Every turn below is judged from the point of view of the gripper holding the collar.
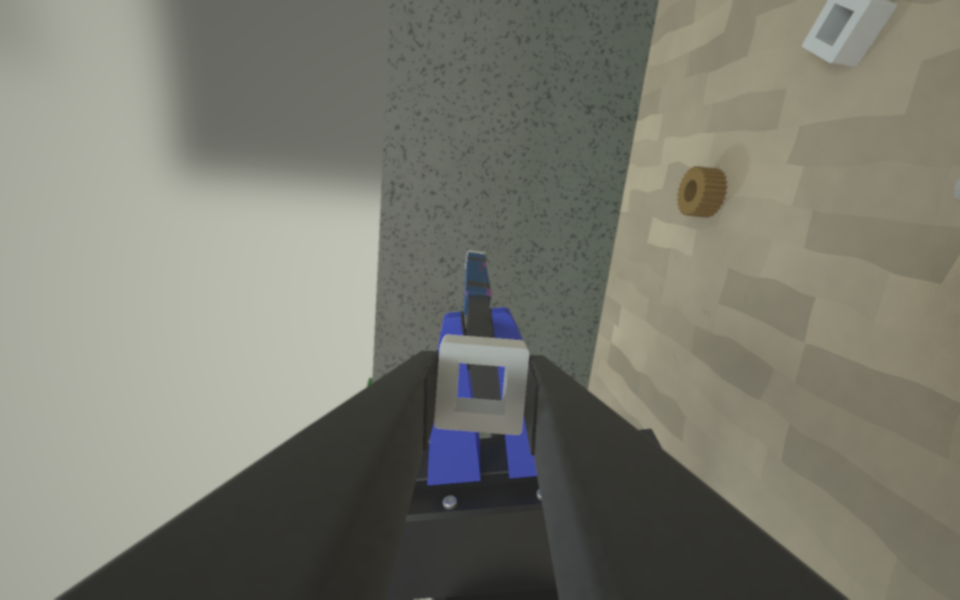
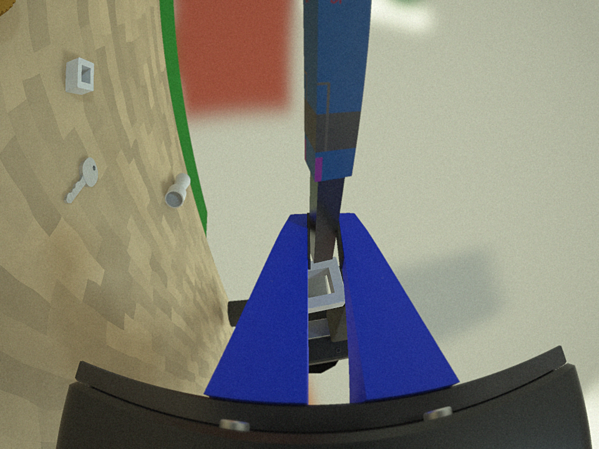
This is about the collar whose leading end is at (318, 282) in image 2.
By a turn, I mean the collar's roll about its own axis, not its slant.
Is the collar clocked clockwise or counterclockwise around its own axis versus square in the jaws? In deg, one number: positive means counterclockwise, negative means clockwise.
-2

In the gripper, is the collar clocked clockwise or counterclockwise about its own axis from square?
clockwise

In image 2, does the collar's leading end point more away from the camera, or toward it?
toward
